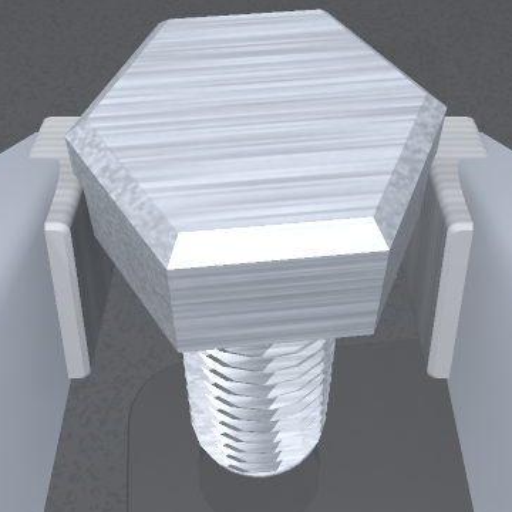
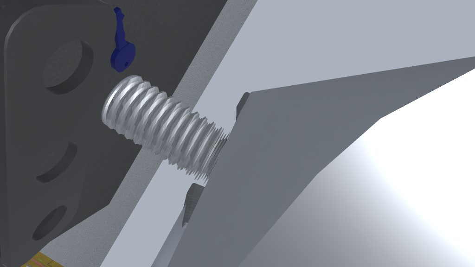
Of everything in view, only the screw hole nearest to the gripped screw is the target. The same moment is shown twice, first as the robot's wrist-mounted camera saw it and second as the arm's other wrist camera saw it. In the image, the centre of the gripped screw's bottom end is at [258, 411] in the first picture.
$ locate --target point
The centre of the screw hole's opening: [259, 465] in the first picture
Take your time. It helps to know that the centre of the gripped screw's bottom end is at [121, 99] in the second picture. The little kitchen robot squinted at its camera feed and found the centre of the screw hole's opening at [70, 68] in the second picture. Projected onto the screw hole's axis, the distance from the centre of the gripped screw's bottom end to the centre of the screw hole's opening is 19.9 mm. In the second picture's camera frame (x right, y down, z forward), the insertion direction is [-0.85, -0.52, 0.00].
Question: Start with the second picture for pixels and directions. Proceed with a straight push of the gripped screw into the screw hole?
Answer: Yes. It's lined up and straight, so guide it straight in.

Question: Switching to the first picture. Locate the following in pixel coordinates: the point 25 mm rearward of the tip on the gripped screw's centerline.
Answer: [258, 321]

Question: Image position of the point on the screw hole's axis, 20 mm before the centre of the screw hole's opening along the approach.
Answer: [259, 410]

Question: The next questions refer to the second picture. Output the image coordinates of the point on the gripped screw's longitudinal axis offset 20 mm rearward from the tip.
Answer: [173, 131]

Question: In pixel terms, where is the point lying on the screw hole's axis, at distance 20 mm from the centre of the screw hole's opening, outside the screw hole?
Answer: [121, 99]

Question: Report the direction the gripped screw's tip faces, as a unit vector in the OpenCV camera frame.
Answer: [-0.85, -0.52, 0.00]

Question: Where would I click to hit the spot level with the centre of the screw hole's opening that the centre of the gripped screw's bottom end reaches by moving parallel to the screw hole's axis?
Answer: [70, 68]

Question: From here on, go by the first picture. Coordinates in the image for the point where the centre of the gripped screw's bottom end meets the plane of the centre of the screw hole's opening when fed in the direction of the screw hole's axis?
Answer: [258, 465]
